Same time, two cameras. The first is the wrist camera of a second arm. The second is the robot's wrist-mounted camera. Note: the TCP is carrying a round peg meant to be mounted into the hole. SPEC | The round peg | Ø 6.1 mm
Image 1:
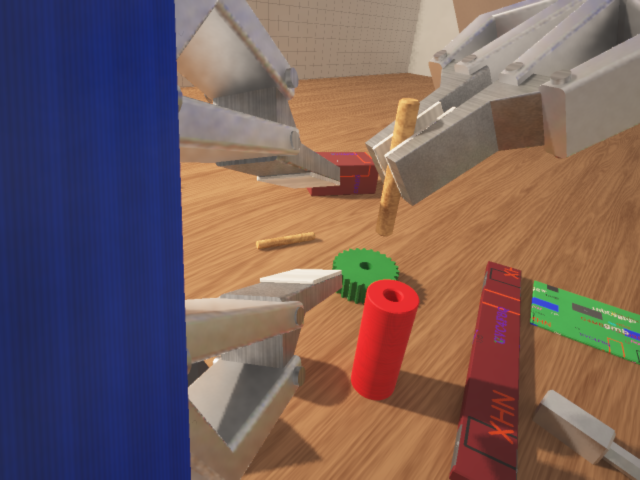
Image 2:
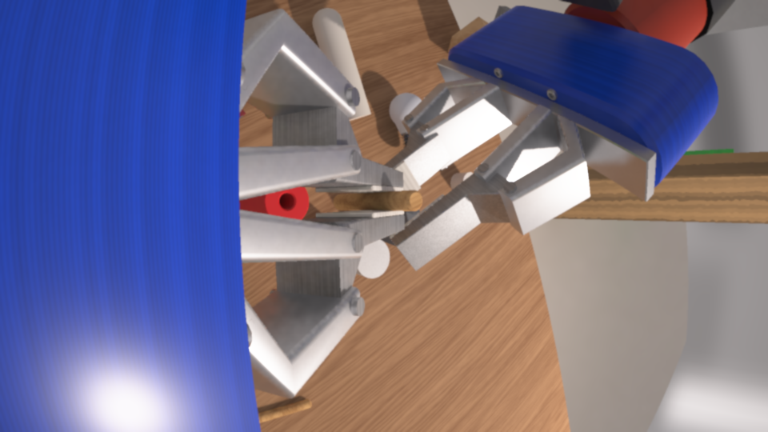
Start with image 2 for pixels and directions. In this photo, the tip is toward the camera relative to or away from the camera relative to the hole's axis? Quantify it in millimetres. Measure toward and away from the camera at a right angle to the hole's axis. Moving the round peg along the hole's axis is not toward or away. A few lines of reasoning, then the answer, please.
Image 2: tip at [339, 202], hole at [287, 201]
Image 1: tip at [383, 233], hole at [393, 294]
Let g be the gap along the axis, d the offset away from image 2's camera, and s the offset downward in image 2
s ≈ 1.1 mm
In image 2 it looks 20.0 mm out along the axis: 0.36 g + 0.93 d - 0.01 s = 20.0
In image 1 it looks 20.5 mm out along the axis: 0.79 g - 0.39 d + 0.47 s = 20.5
Solving: g = 30.2 mm, d = 9.8 mm
Final answer: away, 9.8 mm
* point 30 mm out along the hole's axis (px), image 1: [408, 231]
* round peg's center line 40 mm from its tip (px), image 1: [406, 119]
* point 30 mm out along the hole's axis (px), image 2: [316, 199]
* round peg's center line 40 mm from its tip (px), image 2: [403, 200]
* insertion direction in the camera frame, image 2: [-0.57, -0.01, 0.82]
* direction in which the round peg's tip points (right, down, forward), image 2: [-0.57, -0.01, 0.82]
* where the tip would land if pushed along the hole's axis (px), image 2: [307, 203]
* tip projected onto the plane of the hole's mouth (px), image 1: [370, 297]
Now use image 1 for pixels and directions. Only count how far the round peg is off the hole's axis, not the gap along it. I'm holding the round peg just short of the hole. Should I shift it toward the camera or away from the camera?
I should shift it away from the camera.
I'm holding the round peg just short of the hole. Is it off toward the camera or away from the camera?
It's off toward the camera.
